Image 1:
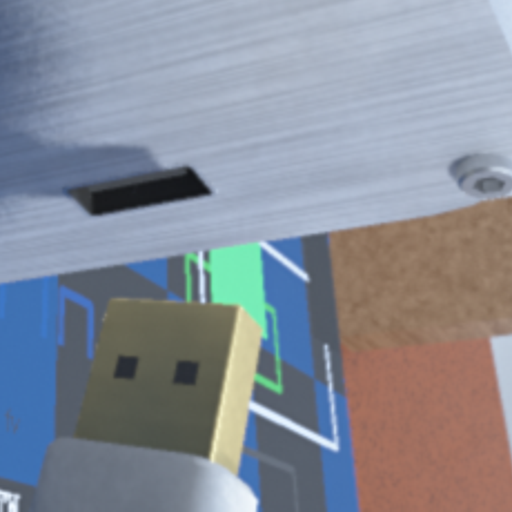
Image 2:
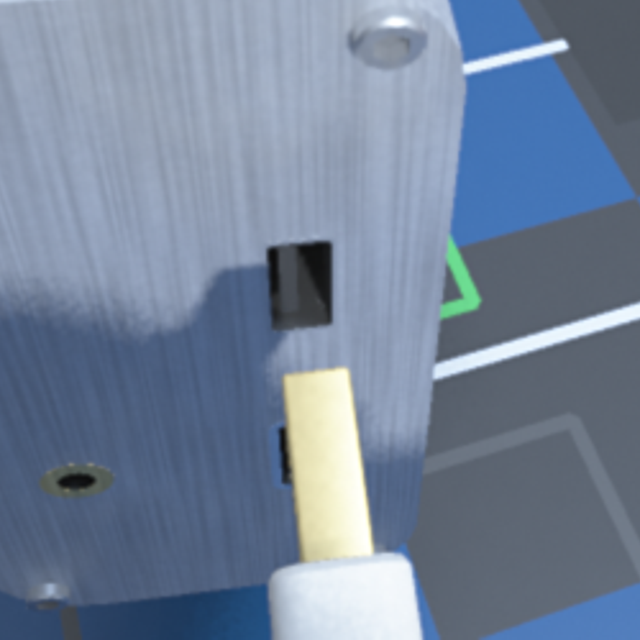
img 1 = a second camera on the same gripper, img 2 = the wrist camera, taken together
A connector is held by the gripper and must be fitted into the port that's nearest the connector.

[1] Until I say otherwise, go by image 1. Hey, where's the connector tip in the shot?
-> (184, 311)
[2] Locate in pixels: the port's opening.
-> (138, 191)
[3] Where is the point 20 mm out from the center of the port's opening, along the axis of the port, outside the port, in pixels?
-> (120, 414)
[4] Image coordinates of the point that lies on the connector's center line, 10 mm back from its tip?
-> (156, 438)
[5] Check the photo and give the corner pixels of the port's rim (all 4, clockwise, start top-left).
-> (64, 189), (190, 164), (214, 194), (91, 216)
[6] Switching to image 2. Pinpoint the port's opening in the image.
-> (300, 287)
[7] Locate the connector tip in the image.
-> (315, 397)
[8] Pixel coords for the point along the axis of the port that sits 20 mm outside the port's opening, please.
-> (331, 537)
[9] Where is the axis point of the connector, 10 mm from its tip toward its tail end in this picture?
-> (333, 547)
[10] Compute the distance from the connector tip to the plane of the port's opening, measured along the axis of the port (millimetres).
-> 12.2
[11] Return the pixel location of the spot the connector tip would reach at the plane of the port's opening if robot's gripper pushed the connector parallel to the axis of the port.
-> (297, 250)
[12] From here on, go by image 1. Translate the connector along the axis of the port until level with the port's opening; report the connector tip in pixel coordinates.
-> (190, 180)
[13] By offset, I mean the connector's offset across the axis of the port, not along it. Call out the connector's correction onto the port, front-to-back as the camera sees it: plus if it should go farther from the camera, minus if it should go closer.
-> +2.6 mm
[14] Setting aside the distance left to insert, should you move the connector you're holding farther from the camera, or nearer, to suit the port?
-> Farther
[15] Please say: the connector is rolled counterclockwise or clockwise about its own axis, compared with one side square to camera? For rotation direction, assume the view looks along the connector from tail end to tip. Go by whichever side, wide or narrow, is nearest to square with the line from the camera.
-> counterclockwise
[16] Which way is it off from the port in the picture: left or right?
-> Right
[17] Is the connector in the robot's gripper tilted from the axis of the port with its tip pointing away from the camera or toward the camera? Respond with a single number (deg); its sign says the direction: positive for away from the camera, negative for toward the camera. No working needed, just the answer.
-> -5.2
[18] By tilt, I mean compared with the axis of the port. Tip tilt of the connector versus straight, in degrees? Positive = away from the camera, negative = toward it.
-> -5.2°
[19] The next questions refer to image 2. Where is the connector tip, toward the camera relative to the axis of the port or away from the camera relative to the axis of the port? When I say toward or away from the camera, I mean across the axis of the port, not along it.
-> toward
